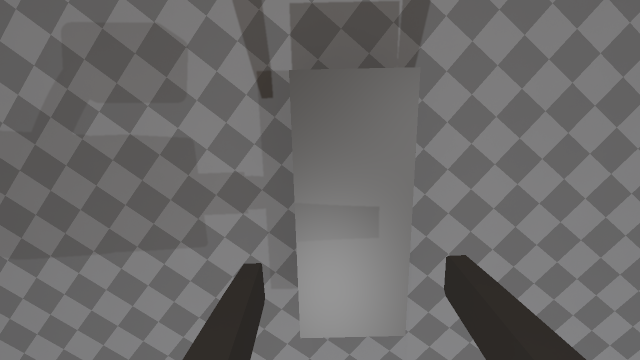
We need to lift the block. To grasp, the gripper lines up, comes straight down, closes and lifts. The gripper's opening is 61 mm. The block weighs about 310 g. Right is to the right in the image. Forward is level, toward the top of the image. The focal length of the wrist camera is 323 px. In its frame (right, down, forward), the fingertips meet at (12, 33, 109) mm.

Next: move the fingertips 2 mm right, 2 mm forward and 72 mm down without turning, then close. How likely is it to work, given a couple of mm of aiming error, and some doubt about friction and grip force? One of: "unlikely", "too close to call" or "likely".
too close to call

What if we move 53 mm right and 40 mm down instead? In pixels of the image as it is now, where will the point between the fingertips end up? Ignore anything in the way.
(460, 228)

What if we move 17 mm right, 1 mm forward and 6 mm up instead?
(410, 285)
